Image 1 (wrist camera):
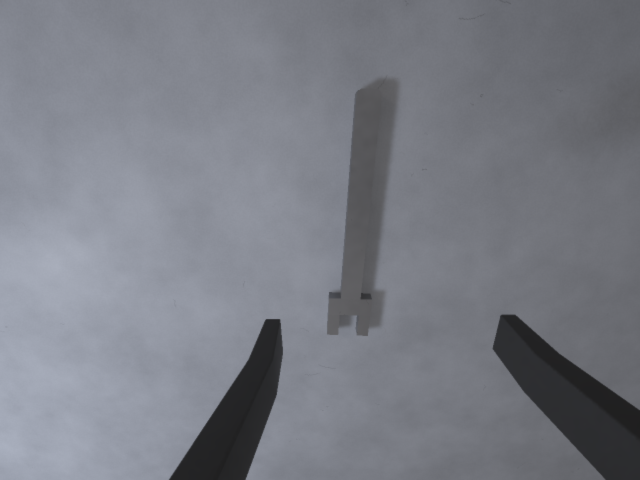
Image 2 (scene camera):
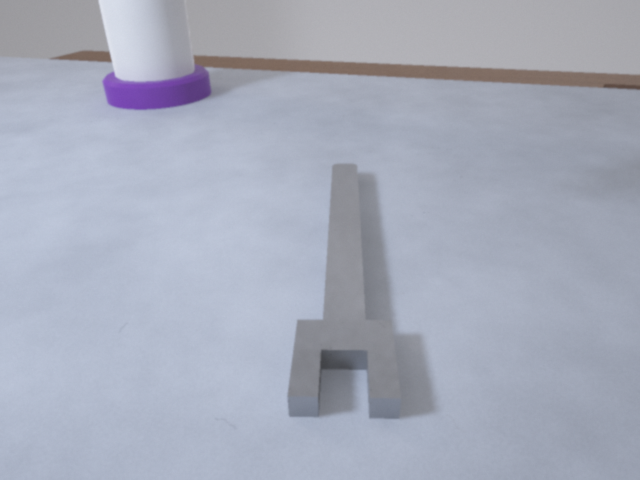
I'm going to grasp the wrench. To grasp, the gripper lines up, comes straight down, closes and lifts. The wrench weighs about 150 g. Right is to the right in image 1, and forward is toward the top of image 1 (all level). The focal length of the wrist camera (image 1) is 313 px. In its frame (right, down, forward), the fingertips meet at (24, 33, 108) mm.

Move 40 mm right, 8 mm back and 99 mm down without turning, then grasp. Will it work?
No

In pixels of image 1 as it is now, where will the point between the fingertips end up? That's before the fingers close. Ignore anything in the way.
(417, 242)

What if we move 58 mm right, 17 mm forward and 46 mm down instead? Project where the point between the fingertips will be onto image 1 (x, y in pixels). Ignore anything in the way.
(498, 237)

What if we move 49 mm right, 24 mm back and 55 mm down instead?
(455, 302)

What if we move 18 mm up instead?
(400, 375)

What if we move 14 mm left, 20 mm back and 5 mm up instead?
(348, 389)
